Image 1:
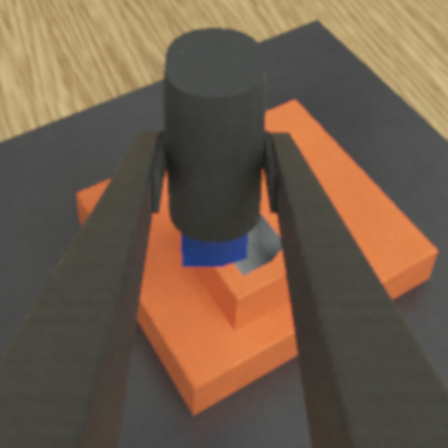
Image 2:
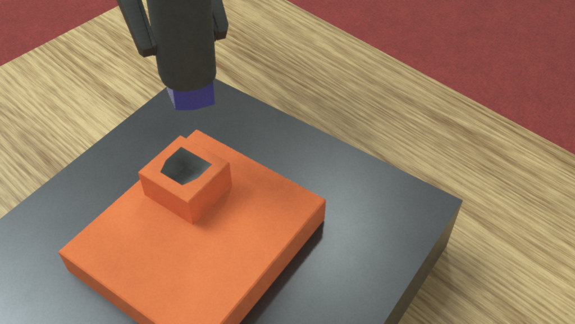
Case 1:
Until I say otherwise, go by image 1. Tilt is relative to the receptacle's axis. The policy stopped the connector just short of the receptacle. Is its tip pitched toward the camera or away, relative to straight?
Its tip is pitched toward the camera.

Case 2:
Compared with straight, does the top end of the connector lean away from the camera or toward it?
away

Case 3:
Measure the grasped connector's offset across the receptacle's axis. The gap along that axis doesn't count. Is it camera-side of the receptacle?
Yes.

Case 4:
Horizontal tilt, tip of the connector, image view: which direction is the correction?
Left

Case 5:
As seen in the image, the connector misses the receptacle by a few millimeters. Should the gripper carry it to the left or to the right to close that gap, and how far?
To the right, 8.4 mm

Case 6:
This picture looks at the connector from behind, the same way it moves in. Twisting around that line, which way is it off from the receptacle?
Clockwise.
